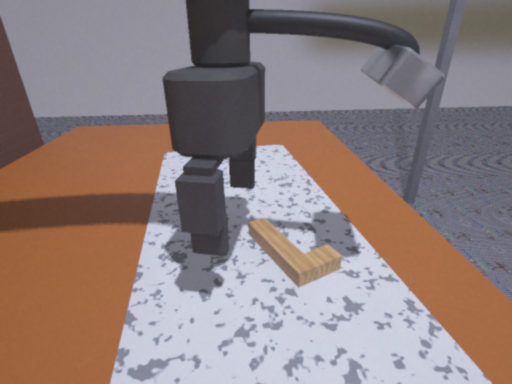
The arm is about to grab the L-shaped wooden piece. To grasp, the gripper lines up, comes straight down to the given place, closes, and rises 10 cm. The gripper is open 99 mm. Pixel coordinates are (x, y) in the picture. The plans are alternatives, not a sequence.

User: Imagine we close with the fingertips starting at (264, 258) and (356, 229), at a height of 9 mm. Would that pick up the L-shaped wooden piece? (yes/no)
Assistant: yes

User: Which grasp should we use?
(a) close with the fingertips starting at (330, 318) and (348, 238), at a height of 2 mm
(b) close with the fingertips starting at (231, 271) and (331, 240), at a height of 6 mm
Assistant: (b)

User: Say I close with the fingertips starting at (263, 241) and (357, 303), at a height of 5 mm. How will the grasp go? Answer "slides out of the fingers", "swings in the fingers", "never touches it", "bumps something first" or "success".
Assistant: bumps something first

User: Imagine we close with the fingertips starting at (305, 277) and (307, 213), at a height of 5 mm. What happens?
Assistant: A finger hits the L-shaped wooden piece on the way in.
